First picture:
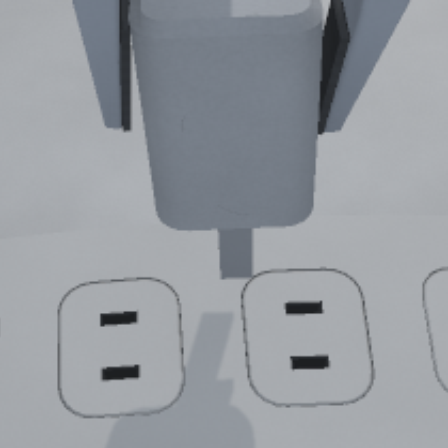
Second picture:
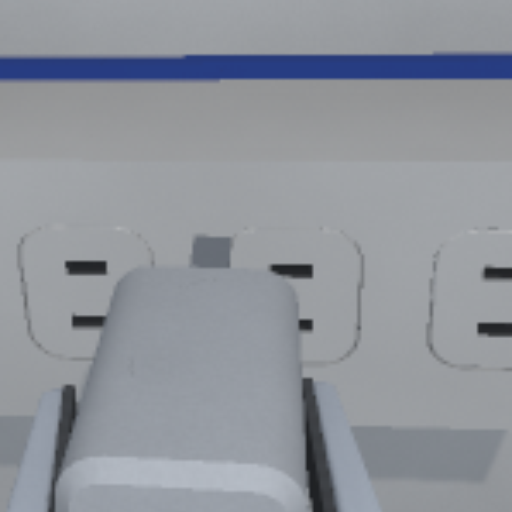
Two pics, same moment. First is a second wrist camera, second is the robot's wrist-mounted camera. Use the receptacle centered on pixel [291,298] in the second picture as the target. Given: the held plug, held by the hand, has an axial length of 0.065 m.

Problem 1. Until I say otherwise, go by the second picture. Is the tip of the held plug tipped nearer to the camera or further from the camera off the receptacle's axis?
further

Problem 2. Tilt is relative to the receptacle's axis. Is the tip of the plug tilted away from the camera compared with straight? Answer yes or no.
yes

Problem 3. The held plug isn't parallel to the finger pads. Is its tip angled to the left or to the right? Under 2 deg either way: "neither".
right

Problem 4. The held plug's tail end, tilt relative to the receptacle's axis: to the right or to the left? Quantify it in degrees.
0.6 deg left

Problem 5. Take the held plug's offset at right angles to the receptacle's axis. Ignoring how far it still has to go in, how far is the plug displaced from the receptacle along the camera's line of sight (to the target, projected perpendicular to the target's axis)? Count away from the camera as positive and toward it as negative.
-13.6 mm

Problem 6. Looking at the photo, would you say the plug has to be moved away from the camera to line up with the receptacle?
Yes
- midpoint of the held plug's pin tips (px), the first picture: [234, 252]
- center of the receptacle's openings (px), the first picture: [307, 334]
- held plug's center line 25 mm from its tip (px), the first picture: [231, 163]
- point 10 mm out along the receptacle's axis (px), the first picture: [310, 311]
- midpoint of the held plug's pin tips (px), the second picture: [213, 272]
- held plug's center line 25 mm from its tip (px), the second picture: [203, 356]
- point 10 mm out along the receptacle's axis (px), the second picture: [292, 335]
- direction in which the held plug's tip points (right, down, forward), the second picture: [0.10, -0.28, 0.96]
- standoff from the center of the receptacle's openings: 10.8 mm
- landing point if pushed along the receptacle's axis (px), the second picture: [216, 236]
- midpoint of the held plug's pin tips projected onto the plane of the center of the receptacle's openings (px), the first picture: [234, 279]

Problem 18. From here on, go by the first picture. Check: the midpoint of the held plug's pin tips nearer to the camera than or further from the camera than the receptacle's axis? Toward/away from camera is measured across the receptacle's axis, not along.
further

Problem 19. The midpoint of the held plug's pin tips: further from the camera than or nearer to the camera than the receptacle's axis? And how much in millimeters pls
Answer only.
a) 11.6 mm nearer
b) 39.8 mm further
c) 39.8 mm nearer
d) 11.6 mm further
d
